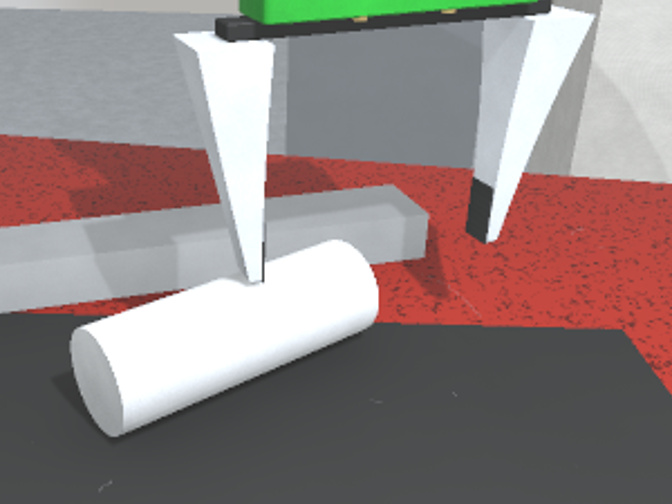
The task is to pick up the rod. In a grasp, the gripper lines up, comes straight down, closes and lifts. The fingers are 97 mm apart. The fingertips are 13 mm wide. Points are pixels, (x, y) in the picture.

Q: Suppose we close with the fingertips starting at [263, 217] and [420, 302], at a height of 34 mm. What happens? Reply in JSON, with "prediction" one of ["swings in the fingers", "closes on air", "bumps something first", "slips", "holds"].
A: {"prediction": "slips"}
